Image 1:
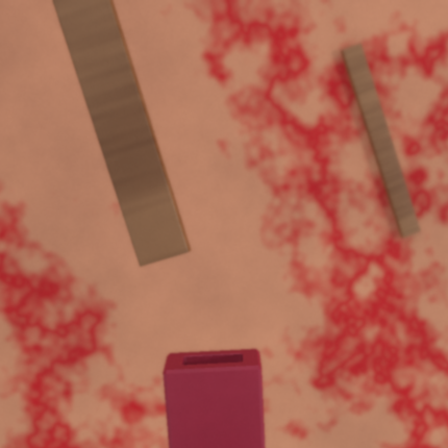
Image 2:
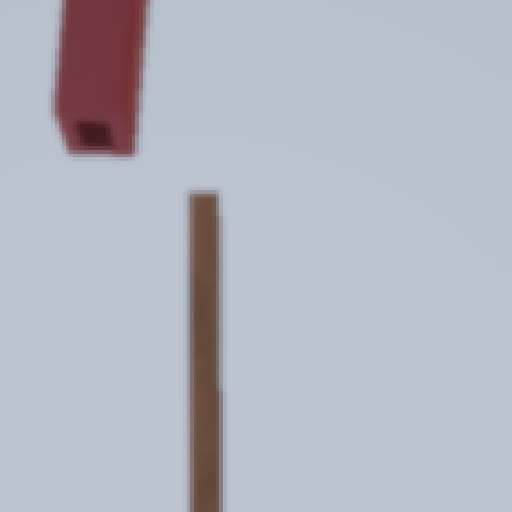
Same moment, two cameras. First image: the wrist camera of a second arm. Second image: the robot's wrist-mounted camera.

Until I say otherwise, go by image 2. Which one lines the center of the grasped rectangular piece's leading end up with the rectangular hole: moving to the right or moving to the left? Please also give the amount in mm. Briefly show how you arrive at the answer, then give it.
Tip at [204, 211], rectangular hole at [95, 136]
Gap along the axis ≈ 11.2 mm
Pushed straight in, it lands at [211, 118]
Its miss has a component of 114.3 px to the right
Scale that way ≈ 8.46 px/mm
Offset = 114.3 / 8.46 = 13.5 mm
Final answer: 13.5 mm left
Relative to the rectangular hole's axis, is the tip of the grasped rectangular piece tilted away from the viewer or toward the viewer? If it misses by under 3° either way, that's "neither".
away
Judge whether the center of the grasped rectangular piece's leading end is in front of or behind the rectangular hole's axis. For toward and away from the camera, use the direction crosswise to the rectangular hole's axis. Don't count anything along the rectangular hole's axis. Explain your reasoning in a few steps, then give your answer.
Image 2: tip at [204, 211], rectangular hole at [95, 136]
Image 1: tip at [165, 258], rectangular hole at [212, 358]
Let g be the gap along the axis, d the offset away from image 2's camera, and s the offset to the right in image 2
s ≈ 13.5 mm
In image 2 it looks 6.9 mm out along the axis: 0.92 g + 0.39 d - 0.01 s = 6.9
In image 1 it looks -5.8 mm across the axis (right is positive): 0.99 d + 0.16 s = -5.8
Solving: g = 11.1 mm, d = -8.0 mm
Final answer: in front
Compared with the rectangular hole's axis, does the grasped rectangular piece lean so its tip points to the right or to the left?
left
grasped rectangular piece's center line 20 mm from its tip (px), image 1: [121, 119]
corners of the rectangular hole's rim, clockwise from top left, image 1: [183, 356], [242, 353], [243, 361], [181, 364]
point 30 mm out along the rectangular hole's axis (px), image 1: [198, 121]
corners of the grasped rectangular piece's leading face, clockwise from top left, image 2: [188, 191], [220, 191], [218, 229], [188, 229]
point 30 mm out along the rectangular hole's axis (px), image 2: [73, 377]
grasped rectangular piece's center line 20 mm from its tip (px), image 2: [204, 363]
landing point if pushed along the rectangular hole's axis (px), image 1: [171, 333]
